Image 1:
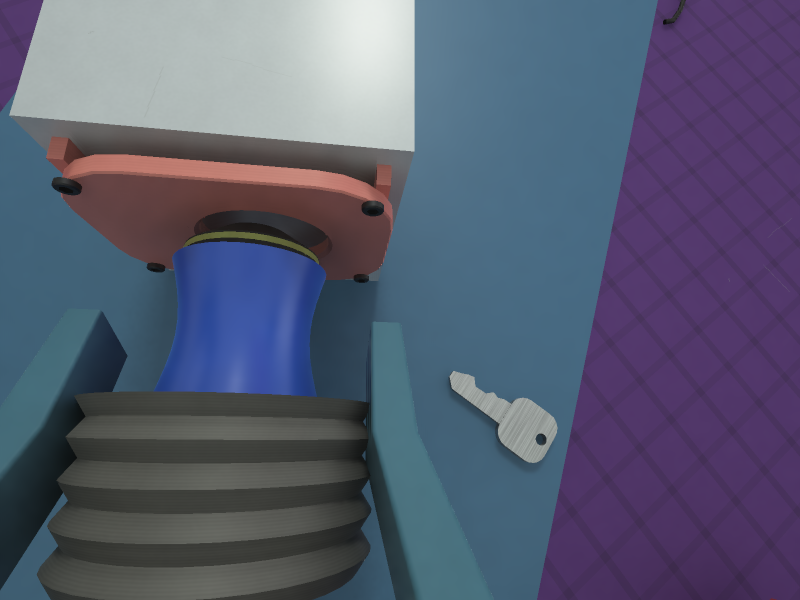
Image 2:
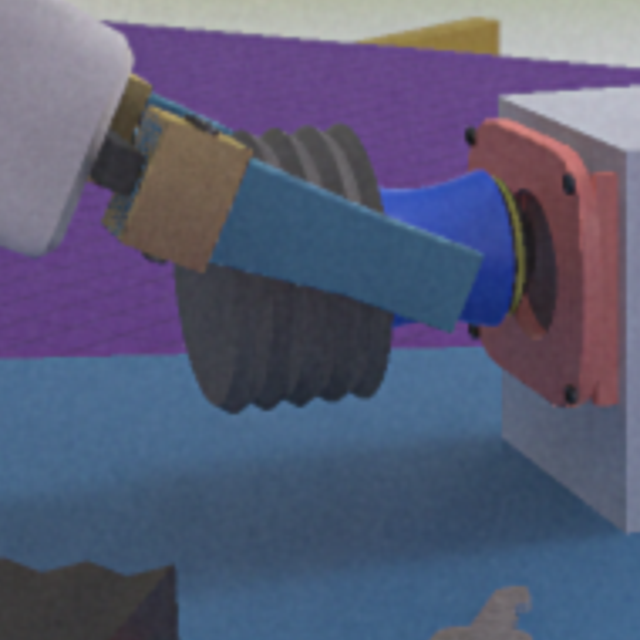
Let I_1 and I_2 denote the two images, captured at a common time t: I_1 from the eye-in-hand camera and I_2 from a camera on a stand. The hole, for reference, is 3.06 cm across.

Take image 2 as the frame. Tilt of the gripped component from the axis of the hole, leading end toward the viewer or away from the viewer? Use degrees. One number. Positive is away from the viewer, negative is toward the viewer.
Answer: 0.0
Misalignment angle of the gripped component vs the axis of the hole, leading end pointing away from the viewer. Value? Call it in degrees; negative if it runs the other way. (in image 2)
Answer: 0.0
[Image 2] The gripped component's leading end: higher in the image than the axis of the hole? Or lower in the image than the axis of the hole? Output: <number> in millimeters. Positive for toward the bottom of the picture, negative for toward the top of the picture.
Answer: -4
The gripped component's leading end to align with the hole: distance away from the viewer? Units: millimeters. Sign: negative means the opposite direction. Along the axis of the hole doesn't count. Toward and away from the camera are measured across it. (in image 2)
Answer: -1
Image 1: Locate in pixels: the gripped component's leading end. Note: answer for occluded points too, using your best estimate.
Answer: (256, 236)
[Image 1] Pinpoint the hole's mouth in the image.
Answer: (265, 241)
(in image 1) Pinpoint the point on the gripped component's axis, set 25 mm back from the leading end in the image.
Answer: (245, 340)
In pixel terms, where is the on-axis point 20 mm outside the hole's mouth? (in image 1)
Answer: (257, 320)
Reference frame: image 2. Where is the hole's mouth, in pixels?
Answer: (528, 264)
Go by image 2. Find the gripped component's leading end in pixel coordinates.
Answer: (523, 245)
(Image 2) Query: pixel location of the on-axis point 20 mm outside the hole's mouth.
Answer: (440, 273)
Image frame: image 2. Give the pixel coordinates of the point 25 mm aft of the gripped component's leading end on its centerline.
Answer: (412, 255)
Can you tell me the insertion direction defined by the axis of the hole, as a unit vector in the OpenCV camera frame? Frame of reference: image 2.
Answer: [0.92, -0.10, 0.38]
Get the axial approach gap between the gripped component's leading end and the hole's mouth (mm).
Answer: 1
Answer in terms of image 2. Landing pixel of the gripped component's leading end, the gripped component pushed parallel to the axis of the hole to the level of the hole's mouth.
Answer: (526, 244)
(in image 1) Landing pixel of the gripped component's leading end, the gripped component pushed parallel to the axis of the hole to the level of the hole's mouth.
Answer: (256, 234)
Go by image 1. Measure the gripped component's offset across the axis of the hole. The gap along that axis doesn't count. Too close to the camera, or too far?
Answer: Too close.
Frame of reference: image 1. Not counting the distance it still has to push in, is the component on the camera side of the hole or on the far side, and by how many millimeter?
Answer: On the camera side, 4 mm.
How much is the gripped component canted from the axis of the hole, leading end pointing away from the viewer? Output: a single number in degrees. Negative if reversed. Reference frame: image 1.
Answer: 0.0
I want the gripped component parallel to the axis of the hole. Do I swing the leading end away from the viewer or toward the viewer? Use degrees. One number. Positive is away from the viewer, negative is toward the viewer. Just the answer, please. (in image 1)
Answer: 0.0
